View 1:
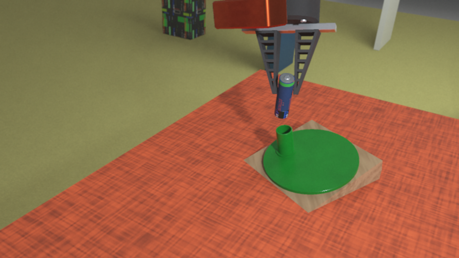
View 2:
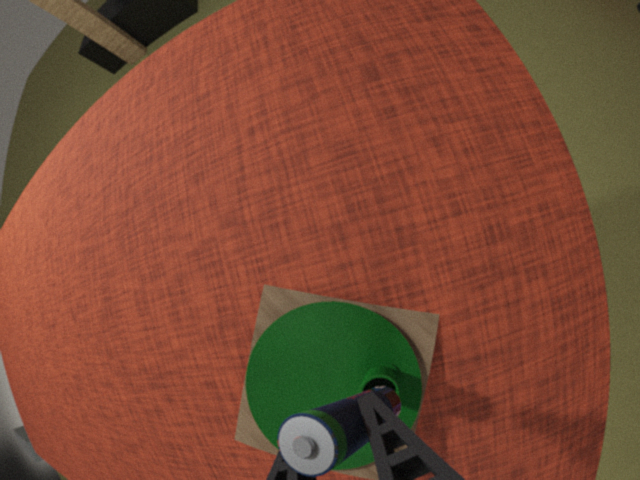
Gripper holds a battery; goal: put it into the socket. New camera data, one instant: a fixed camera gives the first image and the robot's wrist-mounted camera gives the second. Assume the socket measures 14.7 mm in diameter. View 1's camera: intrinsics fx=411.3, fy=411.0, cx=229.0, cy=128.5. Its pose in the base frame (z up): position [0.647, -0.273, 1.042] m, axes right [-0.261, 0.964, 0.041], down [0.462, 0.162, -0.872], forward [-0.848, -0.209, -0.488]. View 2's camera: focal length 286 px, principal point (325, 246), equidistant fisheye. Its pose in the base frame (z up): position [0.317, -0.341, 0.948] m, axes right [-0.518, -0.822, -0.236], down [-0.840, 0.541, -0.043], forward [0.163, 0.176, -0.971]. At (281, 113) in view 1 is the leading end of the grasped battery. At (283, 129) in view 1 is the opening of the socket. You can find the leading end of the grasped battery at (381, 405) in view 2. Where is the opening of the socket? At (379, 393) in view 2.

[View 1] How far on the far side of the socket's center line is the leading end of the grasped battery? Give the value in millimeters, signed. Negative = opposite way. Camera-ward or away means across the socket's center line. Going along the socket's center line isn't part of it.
0.3
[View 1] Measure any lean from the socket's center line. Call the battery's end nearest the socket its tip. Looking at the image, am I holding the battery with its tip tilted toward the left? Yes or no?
Yes
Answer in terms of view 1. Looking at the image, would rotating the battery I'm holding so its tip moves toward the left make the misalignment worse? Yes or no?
Yes
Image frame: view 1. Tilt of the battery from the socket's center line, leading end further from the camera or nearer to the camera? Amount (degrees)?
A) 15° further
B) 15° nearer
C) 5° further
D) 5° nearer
A
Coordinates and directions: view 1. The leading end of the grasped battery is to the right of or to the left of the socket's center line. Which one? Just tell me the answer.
left
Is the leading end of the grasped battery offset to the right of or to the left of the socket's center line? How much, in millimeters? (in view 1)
left, 1.1 mm
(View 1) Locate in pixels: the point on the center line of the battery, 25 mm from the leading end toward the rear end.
(284, 96)
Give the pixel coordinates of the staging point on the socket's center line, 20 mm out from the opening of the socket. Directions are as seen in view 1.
(282, 113)
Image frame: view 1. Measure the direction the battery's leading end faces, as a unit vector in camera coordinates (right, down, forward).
[-0.01, 0.62, 0.79]
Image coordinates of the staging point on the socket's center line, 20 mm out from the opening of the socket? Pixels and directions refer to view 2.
(378, 406)
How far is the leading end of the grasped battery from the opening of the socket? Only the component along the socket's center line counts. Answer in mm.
20.2 mm
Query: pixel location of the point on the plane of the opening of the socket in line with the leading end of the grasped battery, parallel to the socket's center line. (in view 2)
(382, 392)
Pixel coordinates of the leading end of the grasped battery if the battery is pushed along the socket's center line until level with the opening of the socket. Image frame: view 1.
(282, 129)
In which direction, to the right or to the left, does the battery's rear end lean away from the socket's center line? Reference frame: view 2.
left
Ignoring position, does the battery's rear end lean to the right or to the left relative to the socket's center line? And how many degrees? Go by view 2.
left, 17°
